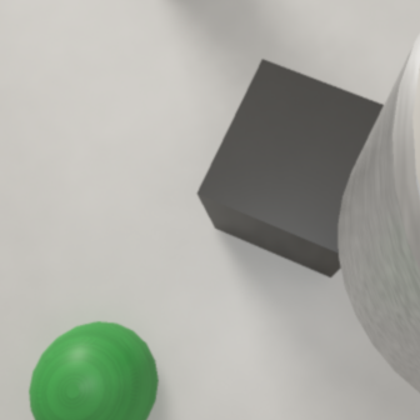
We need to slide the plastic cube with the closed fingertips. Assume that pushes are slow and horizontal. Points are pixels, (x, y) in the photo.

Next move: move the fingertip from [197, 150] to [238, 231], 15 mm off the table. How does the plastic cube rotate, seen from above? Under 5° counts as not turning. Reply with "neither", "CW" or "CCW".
CCW

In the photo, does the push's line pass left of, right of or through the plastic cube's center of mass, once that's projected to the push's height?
Left of it

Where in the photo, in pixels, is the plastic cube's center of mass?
[299, 178]

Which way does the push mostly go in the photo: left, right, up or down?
down
